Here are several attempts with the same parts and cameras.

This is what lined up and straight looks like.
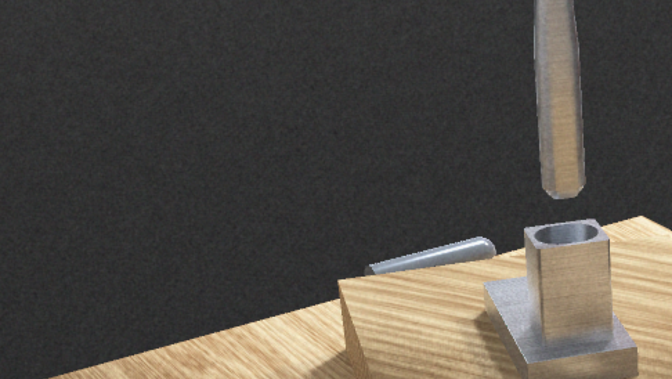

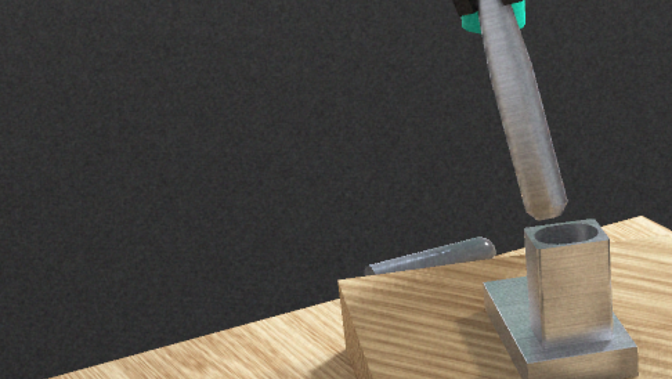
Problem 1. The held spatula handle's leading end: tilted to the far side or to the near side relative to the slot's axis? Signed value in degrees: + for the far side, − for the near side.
-13
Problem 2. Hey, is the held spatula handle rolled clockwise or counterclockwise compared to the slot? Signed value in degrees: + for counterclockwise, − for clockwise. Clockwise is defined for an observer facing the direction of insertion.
-33
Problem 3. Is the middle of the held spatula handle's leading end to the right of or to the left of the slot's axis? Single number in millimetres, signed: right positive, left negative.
-6
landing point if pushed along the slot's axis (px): (550, 237)
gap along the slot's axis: 8 mm

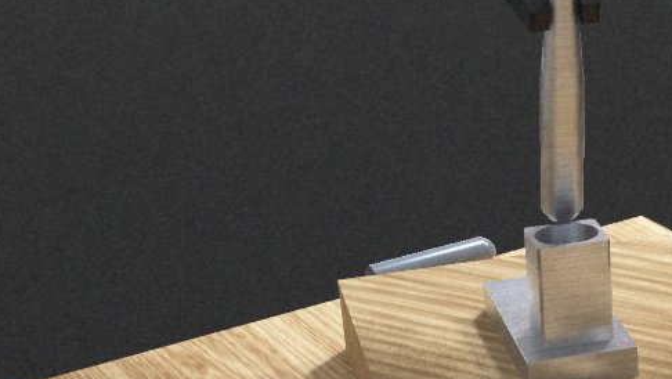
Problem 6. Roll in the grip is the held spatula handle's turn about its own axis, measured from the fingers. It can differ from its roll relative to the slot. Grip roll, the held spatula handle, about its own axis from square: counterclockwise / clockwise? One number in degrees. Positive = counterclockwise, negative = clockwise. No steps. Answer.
0
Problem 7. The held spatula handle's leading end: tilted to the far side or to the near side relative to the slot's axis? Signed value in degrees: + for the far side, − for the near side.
7
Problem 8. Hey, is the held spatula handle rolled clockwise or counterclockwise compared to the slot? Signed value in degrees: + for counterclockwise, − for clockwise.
0
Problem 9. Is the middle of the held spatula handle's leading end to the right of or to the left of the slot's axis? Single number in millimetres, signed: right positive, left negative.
-1
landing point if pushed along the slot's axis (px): (562, 220)
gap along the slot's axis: 1 mm

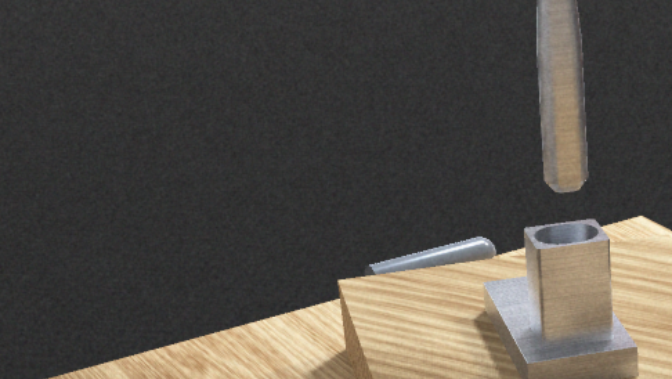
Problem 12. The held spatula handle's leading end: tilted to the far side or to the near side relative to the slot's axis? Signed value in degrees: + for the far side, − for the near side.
0
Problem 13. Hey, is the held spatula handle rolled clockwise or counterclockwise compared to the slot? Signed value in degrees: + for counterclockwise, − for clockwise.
0
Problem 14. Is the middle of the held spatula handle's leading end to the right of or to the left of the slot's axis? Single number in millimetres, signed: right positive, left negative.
1
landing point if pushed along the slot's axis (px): (569, 237)
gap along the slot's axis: 18 mm

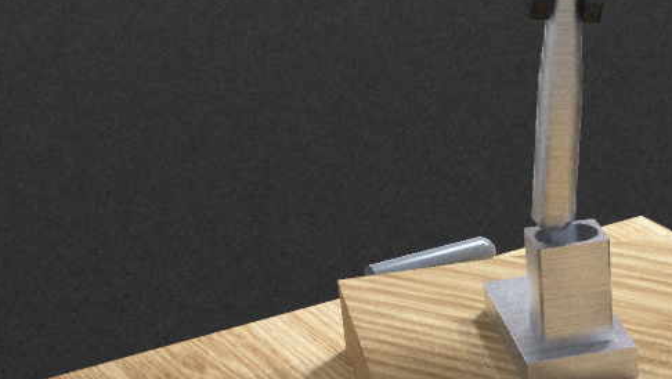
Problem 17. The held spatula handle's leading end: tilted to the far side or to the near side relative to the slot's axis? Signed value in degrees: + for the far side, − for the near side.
-2
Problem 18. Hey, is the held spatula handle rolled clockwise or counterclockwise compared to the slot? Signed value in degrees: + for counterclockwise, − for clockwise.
-5
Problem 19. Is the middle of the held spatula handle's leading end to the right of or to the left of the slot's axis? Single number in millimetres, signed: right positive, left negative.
-5
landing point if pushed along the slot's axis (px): (553, 235)
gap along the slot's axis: 3 mm

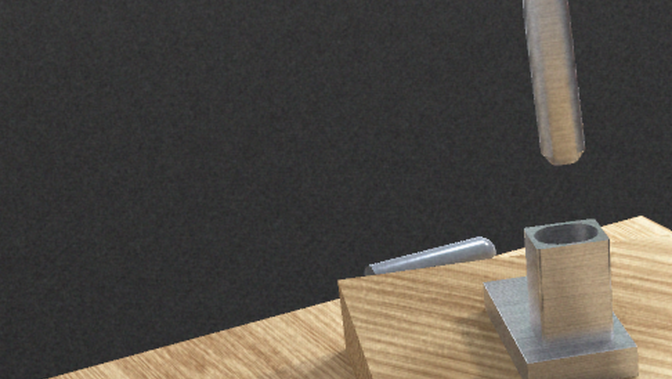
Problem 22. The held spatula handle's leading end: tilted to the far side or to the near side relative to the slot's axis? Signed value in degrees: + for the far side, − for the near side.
-1
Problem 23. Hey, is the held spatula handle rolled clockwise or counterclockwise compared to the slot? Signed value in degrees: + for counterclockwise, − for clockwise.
-7
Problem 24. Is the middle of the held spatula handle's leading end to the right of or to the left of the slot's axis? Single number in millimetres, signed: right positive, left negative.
1
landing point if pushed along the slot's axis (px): (568, 236)
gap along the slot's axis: 28 mm

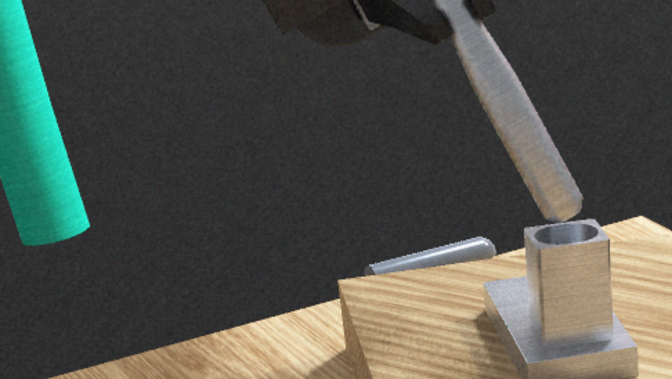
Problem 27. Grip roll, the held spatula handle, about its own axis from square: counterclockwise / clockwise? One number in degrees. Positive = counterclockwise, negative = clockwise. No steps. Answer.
0
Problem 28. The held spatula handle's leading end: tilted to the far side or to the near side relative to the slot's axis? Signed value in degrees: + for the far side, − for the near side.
-9
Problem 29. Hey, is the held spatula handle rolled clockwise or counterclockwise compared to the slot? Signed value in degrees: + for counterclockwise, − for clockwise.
0
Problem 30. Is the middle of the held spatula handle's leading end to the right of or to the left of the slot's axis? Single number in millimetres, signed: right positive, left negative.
1
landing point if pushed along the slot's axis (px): (570, 236)
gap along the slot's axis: 8 mm
